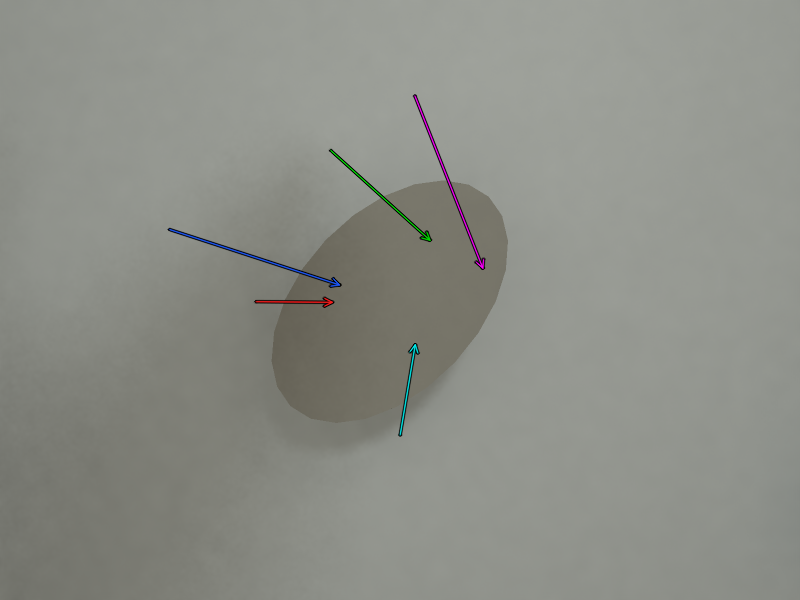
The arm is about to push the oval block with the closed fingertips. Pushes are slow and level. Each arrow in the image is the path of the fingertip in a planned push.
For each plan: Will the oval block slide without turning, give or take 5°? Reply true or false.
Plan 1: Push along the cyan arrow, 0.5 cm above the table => false
